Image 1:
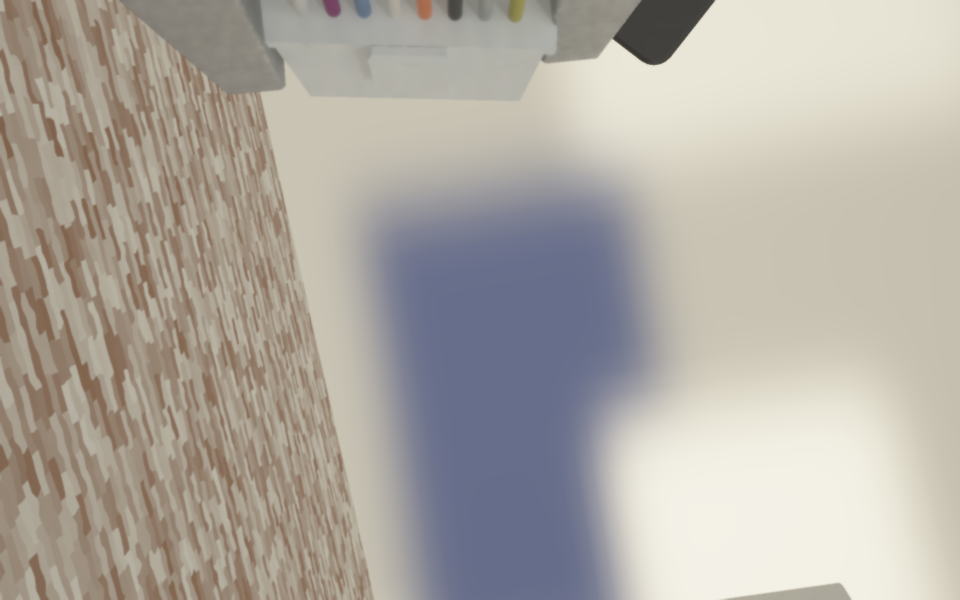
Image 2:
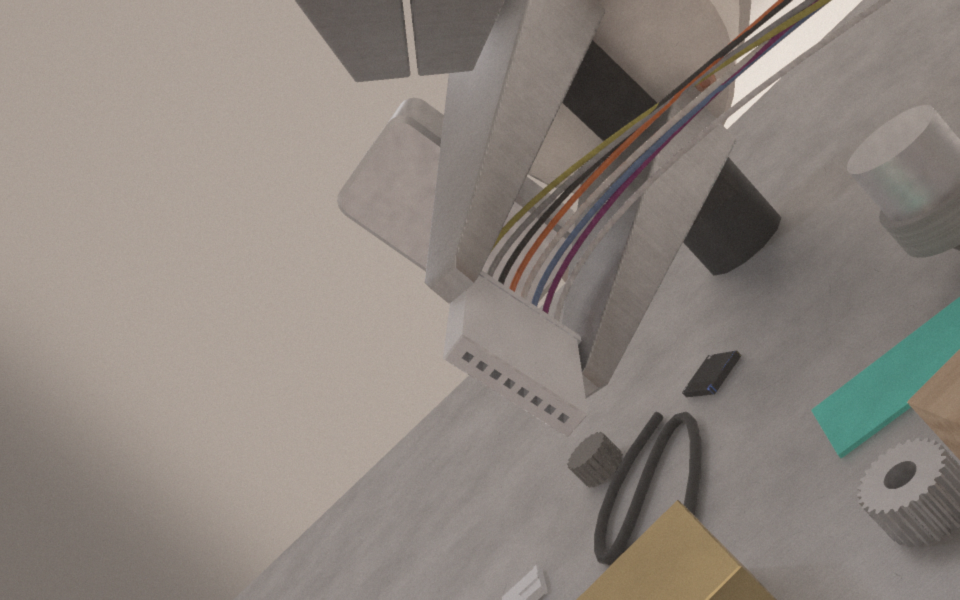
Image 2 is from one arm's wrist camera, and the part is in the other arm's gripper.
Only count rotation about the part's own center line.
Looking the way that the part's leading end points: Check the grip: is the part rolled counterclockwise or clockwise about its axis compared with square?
Clockwise

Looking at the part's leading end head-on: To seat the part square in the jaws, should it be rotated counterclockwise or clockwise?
Clockwise

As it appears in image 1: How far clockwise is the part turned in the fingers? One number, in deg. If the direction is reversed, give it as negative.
+7
